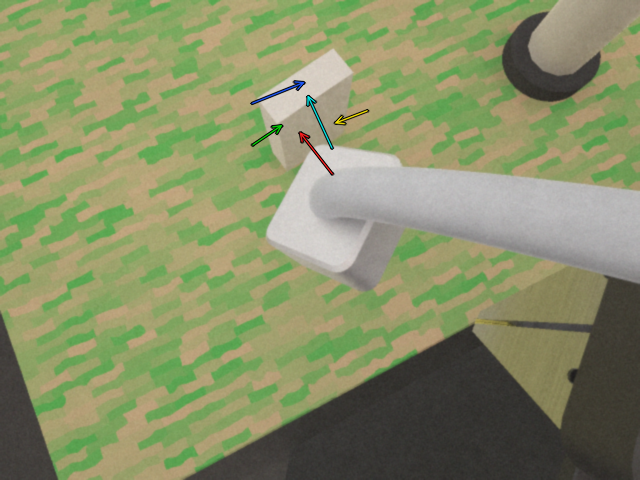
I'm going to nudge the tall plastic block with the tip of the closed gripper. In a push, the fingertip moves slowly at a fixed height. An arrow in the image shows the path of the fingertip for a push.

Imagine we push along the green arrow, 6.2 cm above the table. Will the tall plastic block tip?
No.
